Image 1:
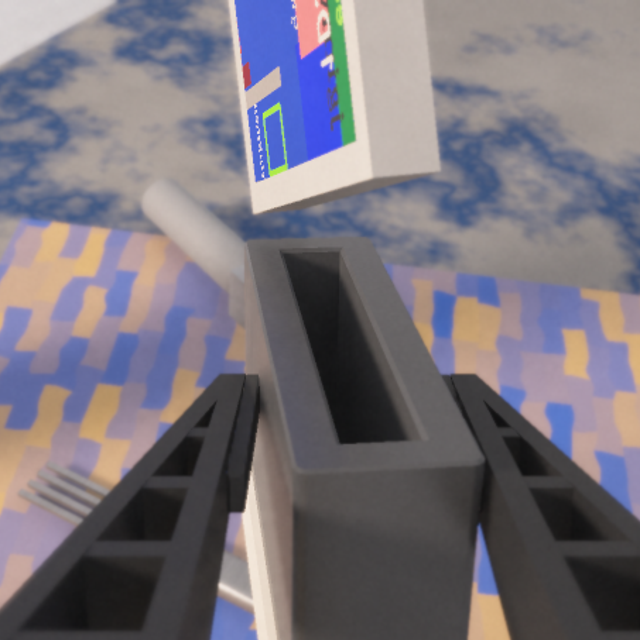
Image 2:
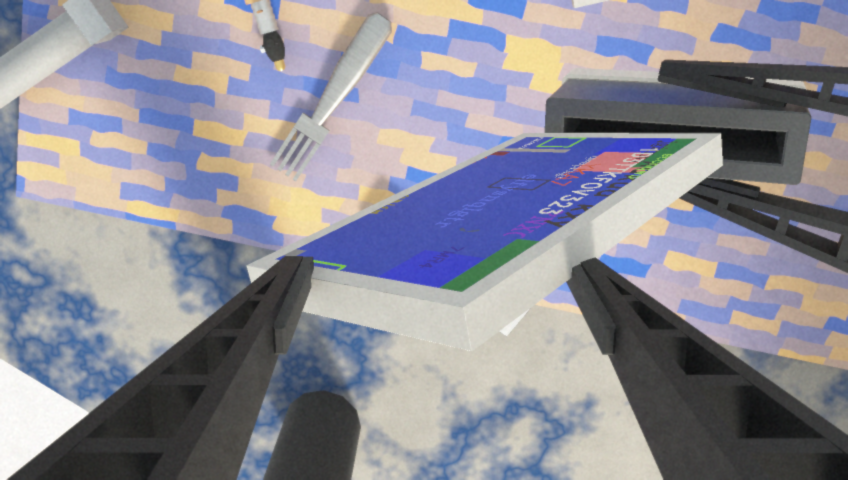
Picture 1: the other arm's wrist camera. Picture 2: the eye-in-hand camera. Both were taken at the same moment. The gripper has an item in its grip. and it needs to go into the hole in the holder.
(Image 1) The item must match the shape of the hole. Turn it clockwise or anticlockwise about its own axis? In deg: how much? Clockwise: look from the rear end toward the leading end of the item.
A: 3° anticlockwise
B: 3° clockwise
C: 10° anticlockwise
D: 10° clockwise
D
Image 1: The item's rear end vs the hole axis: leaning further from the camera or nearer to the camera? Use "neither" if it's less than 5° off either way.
Further
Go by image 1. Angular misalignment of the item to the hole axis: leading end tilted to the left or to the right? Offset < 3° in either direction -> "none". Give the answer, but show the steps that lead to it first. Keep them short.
Leading end at [330, 197]
20 mm back along its center line: [315, 60]
If it were straight, that would be at [333, 59]
The difference has a component of 19.0 px to the left
At about 7.0 px/mm, that's 19.0 / 7.0 = 2.7 mm
Its rear end leans asin(2.7 / 20) = 8° that way, so its leading end points to the right
So: Right
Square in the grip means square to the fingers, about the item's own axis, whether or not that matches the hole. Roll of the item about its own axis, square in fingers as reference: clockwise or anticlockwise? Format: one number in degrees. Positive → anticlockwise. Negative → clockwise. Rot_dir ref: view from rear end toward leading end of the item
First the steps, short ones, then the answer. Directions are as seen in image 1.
Across its leading end, its midline runs from [301, 199] to [358, 194]
Square in the fingers, that would run from [300, 200] to [360, 193]
So it's rolled about 14° anticlockwise
So: 14
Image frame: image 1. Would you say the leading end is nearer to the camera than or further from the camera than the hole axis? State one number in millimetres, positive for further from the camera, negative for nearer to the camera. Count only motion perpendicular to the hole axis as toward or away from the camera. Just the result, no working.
14.2
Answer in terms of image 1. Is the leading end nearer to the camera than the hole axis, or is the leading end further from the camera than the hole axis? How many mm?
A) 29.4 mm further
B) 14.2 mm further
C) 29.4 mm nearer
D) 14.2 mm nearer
B
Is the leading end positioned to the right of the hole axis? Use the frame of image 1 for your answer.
No
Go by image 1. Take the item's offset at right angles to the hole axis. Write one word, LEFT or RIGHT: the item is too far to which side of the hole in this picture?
LEFT
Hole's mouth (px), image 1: [340, 327]
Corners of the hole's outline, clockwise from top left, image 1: [282, 249], [340, 248], [423, 437], [340, 441]
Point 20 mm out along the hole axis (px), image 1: [344, 190]
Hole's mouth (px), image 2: [668, 140]
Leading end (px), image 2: [615, 147]
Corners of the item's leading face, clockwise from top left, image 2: [524, 132], [721, 133], [722, 165], [527, 159]
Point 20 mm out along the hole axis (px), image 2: [663, 157]
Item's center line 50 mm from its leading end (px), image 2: [518, 203]
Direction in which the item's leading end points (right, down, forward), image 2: [0.65, -0.36, 0.67]
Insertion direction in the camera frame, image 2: [0.34, -0.35, 0.87]
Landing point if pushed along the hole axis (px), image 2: [621, 135]
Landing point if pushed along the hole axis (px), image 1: [328, 289]
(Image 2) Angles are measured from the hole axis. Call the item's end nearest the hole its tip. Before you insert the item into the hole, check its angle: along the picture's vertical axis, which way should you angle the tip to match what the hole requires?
Down
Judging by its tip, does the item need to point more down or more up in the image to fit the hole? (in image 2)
down
